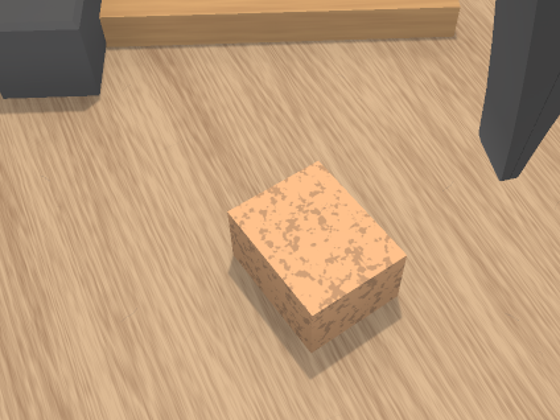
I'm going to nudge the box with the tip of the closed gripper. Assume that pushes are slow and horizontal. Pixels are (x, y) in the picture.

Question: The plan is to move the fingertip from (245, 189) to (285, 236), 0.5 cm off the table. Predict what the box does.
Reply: It slides along with almost no turn.
